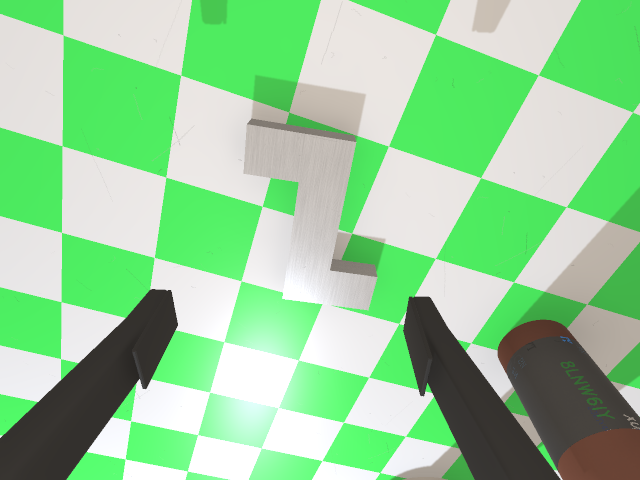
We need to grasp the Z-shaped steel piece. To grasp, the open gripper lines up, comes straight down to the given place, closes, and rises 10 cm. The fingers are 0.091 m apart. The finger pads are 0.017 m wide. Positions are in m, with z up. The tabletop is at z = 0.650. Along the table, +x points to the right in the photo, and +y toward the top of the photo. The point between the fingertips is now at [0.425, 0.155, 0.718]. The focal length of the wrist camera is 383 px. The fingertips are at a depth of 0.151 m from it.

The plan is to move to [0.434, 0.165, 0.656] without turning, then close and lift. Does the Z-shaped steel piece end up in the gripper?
Yes.

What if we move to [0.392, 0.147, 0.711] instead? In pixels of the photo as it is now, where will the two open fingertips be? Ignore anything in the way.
[106, 309] and [322, 315]

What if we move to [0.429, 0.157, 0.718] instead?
[183, 302] and [416, 308]

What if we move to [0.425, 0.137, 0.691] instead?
[201, 301] and [391, 306]

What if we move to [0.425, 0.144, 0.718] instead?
[179, 328] and [403, 334]

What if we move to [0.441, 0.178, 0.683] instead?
[229, 216] and [432, 222]

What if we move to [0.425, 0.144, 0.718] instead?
[180, 328] and [402, 334]

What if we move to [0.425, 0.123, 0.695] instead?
[203, 329] and [389, 334]

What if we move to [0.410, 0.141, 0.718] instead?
[144, 333] and [364, 338]
